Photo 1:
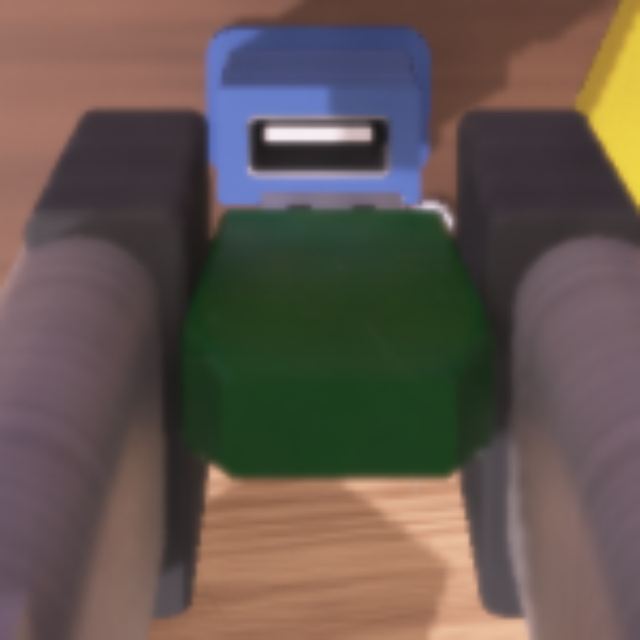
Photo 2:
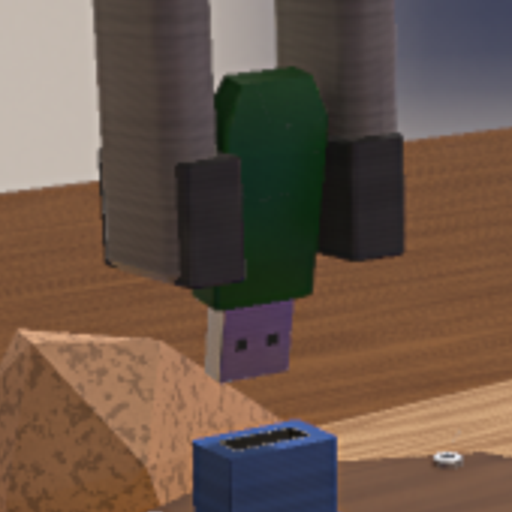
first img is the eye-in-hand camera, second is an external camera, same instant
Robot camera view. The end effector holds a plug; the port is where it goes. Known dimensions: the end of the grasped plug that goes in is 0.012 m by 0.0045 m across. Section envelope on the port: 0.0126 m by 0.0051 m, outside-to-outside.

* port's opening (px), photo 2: x=264, y=438
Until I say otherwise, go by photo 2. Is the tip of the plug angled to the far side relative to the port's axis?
yes
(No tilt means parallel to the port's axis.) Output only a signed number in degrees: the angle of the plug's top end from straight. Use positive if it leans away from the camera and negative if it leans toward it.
-8
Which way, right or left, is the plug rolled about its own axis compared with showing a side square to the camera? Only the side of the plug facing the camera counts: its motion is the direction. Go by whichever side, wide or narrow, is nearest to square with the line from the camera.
right
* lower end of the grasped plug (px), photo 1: x=330, y=218
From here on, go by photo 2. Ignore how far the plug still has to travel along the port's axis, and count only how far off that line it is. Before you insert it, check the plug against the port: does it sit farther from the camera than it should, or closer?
Farther
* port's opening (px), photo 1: x=318, y=146
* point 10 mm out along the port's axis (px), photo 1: x=319, y=185
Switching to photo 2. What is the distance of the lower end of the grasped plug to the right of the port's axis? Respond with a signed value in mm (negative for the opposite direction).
-2.5
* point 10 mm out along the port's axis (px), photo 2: x=263, y=373
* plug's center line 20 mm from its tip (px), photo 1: x=333, y=287
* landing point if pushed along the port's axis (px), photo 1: x=329, y=178
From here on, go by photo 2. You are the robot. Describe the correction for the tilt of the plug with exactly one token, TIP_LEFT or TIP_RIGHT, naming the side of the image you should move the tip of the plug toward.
TIP_RIGHT
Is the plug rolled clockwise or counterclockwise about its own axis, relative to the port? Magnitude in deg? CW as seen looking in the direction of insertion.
0°
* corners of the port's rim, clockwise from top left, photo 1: x=250, y=119, x=387, y=119, x=386, y=172, x=250, y=172
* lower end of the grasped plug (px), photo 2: x=246, y=372
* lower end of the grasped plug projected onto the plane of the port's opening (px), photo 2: x=247, y=435
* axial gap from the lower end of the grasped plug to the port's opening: 9.6 mm
